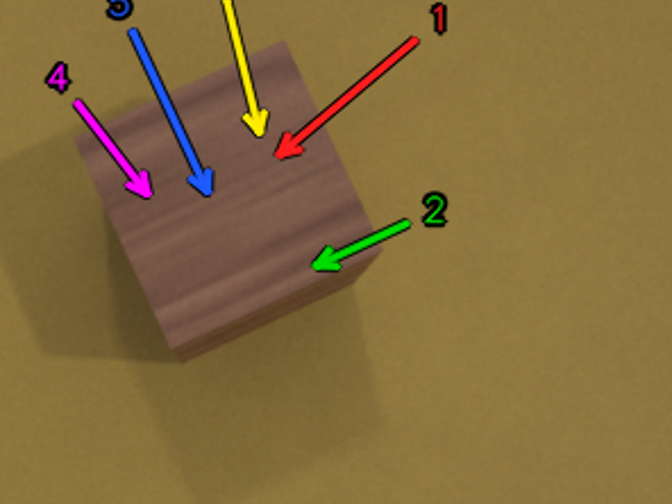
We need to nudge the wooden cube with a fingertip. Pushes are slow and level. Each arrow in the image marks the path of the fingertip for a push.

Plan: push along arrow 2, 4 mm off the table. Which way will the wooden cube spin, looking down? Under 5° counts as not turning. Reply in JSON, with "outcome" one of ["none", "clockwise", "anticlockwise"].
{"outcome": "clockwise"}

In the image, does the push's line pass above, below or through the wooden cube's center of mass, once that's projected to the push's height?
Below it

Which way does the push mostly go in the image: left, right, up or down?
left

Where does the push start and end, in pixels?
From (406, 223) to (316, 265)
